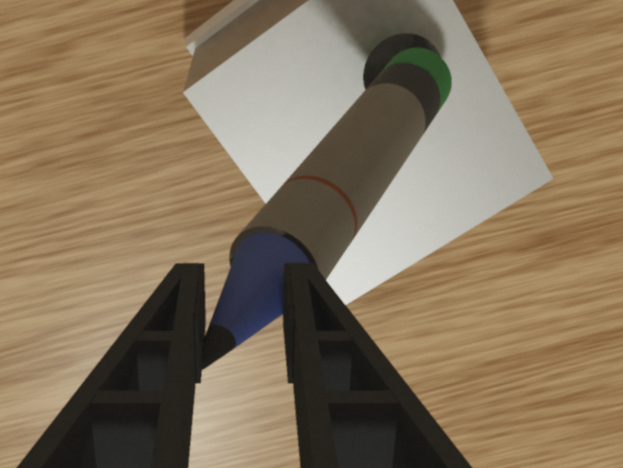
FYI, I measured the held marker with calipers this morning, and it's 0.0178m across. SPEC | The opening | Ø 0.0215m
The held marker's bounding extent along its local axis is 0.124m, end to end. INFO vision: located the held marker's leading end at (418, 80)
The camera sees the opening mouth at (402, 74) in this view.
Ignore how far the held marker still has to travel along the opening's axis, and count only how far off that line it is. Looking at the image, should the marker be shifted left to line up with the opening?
Yes
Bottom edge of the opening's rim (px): (399, 114)

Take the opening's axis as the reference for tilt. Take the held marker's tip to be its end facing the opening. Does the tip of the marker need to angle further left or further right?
Further left

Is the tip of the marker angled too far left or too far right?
Too far right
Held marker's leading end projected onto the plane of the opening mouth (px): (414, 74)
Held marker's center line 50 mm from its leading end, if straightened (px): (463, 135)
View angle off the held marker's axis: 25.1°
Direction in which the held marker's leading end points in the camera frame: [0.42, -0.55, 0.72]

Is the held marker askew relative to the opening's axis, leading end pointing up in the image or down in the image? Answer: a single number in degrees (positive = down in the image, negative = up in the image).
-8.6

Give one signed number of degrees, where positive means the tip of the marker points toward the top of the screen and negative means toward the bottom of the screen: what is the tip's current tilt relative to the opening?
8.6
